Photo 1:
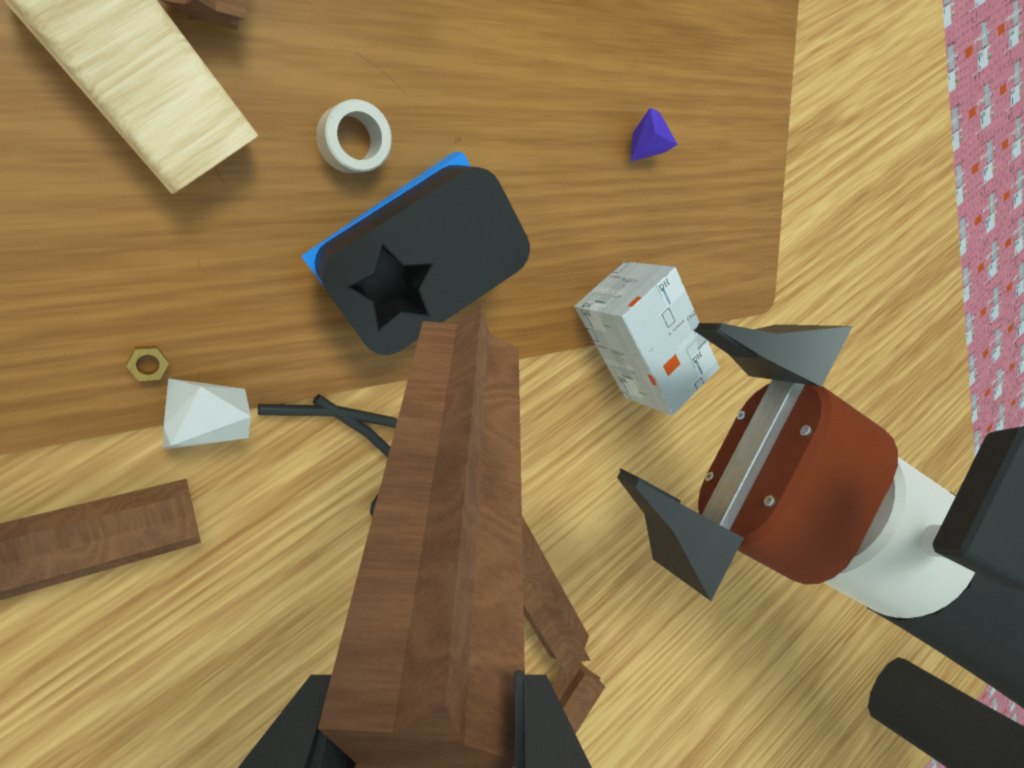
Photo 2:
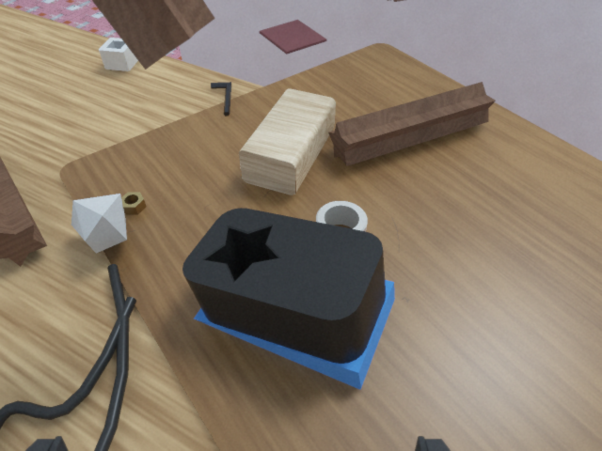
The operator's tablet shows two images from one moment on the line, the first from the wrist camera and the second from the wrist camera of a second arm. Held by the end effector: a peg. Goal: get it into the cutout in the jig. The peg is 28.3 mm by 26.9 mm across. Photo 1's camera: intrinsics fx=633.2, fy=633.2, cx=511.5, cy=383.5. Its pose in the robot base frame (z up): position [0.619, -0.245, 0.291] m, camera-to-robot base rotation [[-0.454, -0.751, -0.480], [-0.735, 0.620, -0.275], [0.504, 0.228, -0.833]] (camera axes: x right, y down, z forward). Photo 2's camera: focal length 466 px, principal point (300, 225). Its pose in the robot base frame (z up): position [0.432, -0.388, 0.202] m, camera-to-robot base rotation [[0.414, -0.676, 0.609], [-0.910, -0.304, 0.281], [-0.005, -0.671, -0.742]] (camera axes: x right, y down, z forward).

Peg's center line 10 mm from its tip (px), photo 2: (156, 16)
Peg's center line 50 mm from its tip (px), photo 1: (453, 459)
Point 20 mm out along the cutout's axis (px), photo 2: (231, 217)
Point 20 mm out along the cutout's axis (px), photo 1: (405, 299)
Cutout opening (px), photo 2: (243, 248)
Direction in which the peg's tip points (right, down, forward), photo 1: [0.00, -0.54, 0.84]
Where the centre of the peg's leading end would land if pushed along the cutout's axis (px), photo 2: (248, 247)

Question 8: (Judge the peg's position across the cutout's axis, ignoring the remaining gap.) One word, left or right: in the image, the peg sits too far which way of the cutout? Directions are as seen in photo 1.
right

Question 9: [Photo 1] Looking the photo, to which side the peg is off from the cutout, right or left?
Right
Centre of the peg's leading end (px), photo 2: (177, 45)

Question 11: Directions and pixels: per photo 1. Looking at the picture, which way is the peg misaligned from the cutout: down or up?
Up
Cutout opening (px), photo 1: (395, 289)
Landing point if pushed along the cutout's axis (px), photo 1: (397, 283)

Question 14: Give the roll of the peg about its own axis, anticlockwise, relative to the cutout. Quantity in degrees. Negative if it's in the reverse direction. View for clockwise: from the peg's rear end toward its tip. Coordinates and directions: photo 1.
-27

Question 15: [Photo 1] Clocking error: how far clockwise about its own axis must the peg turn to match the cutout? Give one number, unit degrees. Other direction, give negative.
-27

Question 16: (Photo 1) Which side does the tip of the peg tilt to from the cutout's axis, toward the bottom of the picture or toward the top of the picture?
Up

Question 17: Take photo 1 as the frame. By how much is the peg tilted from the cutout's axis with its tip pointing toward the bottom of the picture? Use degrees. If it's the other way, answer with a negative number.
-12

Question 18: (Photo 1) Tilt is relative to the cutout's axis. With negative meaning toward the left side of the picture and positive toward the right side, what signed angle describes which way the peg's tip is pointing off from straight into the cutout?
+21°

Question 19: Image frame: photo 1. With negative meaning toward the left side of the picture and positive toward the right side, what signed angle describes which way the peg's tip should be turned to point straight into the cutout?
-21°
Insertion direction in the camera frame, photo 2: [0.17, 0.71, 0.68]
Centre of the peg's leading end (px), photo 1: (467, 348)
